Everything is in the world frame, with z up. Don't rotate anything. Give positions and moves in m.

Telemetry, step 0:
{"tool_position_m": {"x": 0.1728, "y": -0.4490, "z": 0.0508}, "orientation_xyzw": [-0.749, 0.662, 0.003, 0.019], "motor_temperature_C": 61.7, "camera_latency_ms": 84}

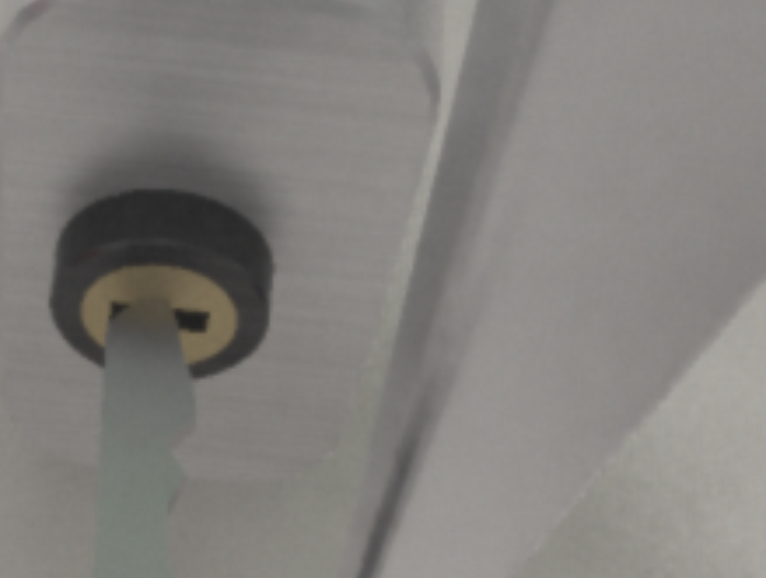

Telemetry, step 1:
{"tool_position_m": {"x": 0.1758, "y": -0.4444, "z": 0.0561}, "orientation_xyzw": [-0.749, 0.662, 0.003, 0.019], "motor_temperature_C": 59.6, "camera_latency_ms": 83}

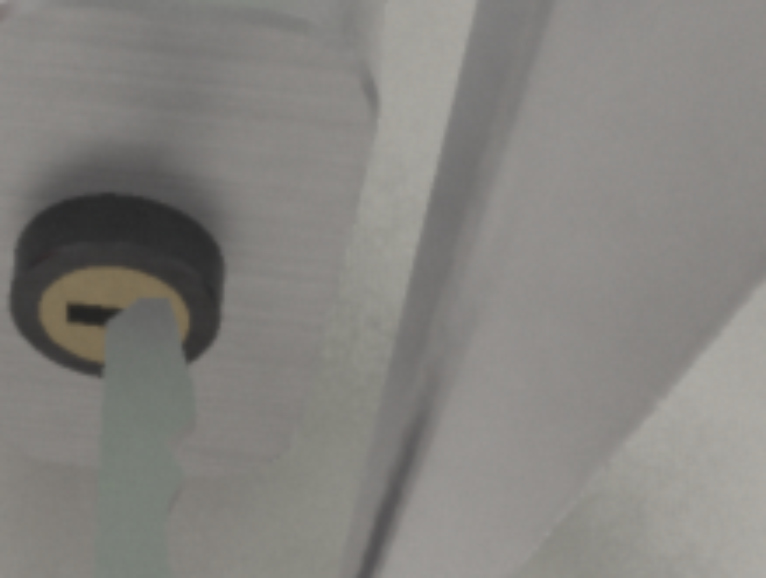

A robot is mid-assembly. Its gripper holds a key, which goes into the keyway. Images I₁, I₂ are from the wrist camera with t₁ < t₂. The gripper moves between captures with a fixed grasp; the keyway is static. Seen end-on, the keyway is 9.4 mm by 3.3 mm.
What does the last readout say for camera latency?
83 ms

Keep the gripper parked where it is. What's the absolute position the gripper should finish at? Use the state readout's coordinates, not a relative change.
{"x": 0.1758, "y": -0.4444, "z": 0.0561}
